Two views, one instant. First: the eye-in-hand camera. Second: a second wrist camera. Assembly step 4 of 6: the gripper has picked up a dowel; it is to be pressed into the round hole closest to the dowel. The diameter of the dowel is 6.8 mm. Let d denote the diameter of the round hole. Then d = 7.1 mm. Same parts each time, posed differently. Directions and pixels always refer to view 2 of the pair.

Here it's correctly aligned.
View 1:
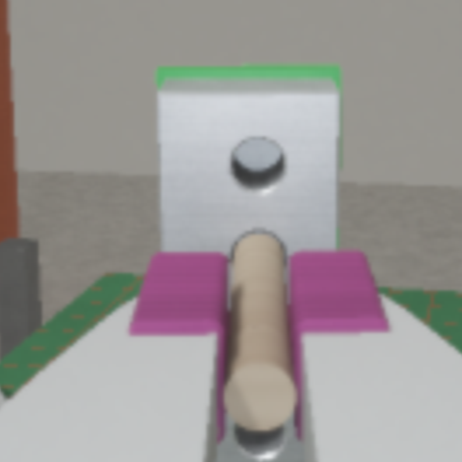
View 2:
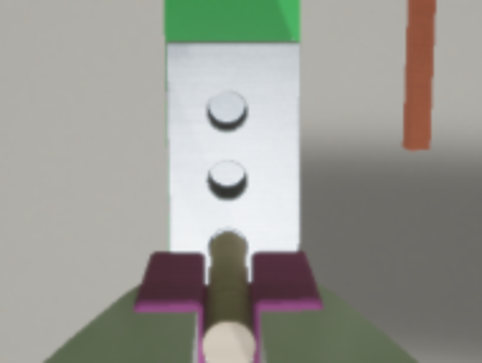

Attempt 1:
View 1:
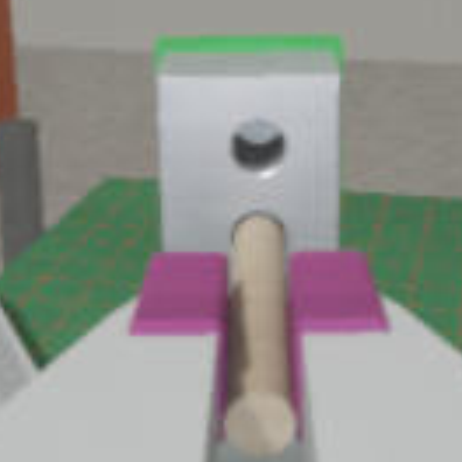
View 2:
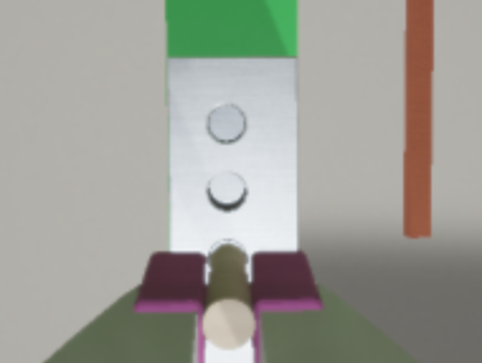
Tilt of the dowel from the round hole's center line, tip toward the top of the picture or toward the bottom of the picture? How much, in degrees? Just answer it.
0°

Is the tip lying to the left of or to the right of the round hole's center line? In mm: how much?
Right, 0.1 mm

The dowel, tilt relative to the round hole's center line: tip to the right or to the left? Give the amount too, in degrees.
0°

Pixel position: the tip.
(228,260)

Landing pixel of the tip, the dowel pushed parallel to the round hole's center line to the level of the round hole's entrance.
(228,259)

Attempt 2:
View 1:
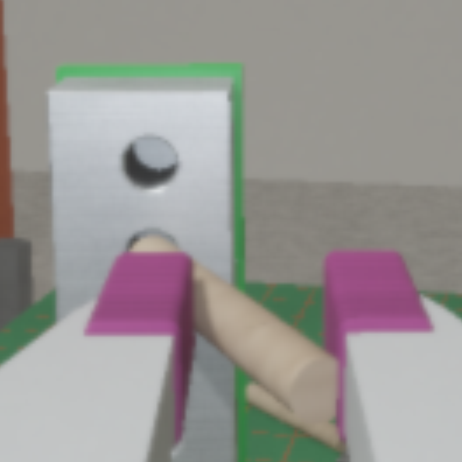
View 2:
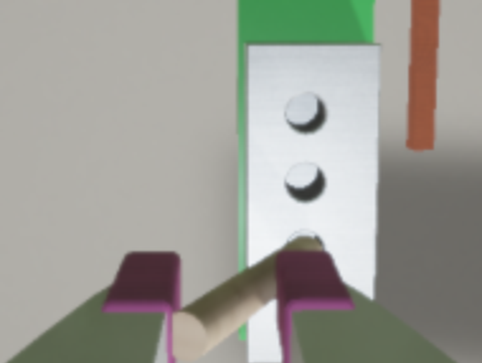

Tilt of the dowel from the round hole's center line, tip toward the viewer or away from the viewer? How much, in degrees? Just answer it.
Away, 9°

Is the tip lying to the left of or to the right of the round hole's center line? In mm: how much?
0.0 mm

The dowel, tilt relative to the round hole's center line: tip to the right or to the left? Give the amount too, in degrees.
Right, 23°

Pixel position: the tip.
(305,252)

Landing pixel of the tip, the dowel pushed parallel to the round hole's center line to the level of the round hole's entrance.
(304,250)
